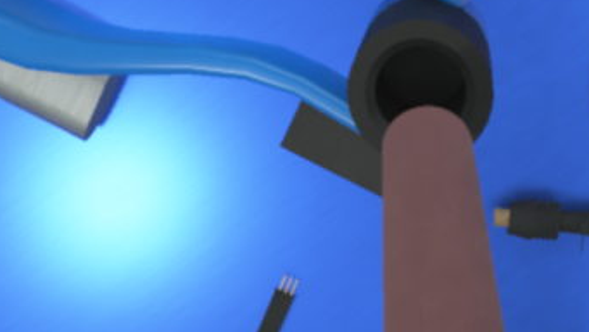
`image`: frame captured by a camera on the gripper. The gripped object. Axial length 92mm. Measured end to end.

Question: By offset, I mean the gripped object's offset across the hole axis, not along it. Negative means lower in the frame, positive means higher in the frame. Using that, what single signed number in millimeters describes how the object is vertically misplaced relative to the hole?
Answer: -5.0 mm
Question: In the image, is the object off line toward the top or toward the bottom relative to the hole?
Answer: Toward the bottom
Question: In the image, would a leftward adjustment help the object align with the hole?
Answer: Yes
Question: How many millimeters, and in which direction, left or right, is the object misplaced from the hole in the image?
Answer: 1.5 mm, right
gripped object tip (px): (427, 149)
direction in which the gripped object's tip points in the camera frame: [-0.06, -0.54, 0.84]
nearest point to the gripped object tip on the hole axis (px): (417, 116)
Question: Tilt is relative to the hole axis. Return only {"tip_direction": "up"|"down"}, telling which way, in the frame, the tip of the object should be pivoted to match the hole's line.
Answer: {"tip_direction": "down"}
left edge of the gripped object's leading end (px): (382, 150)
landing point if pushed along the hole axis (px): (430, 125)
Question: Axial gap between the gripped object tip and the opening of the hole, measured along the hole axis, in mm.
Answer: Hard to tell from nearly end-on: probably 1 to 21 mm. A side view would help.
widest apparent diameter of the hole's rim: 93 px
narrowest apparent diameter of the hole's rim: 90 px
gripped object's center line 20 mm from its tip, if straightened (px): (423, 192)
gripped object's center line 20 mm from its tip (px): (433, 210)
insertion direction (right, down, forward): [0.00, -0.43, 0.90]
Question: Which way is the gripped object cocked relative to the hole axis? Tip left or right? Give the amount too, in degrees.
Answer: 3.7° left
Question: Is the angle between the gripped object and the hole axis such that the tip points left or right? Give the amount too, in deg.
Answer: 3.7° left
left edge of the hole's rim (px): (374, 94)
